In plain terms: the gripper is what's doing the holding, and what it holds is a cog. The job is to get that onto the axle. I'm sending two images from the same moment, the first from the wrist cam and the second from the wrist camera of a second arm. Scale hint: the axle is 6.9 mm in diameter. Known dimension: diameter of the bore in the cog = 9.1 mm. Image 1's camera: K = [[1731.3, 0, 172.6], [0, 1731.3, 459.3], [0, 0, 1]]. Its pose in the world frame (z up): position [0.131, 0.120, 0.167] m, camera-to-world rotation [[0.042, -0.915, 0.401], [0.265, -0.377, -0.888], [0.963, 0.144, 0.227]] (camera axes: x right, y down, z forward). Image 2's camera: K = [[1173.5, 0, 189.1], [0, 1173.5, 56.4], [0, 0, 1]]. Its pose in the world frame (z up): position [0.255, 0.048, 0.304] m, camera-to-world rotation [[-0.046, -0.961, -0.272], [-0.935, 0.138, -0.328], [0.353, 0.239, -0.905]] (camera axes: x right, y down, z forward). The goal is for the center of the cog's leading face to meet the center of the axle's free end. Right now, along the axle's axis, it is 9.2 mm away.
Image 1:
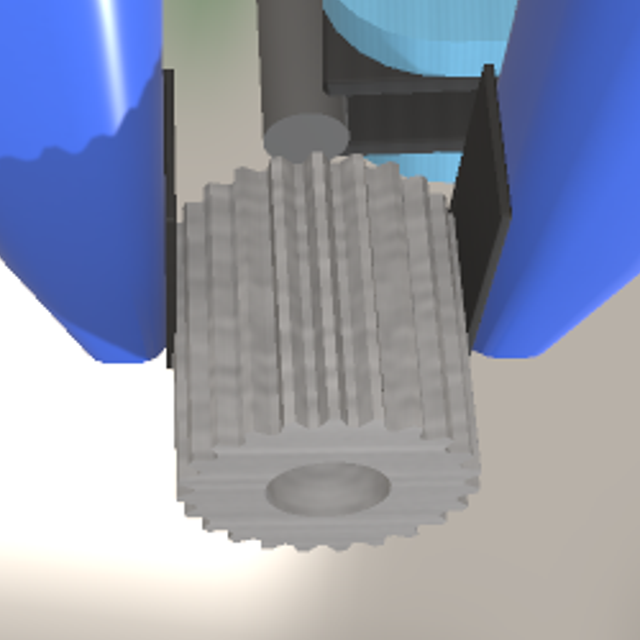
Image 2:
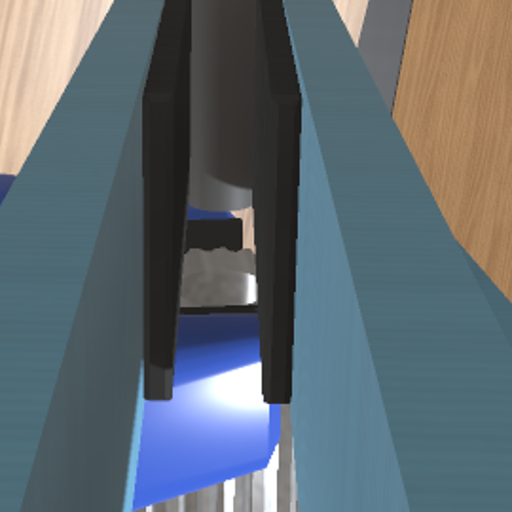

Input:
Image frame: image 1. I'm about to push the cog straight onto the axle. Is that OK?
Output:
Yes. It's lined up and straight, so push it straight on.
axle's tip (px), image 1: [306, 140]
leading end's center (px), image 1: [311, 237]
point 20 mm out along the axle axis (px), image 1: [319, 357]
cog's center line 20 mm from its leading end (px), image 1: [326, 468]
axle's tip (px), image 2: [220, 199]
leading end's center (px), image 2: [221, 287]
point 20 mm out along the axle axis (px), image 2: [219, 386]
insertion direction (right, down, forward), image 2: [0.00, -0.98, -0.21]
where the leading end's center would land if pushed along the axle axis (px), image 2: [222, 199]
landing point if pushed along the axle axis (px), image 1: [306, 142]
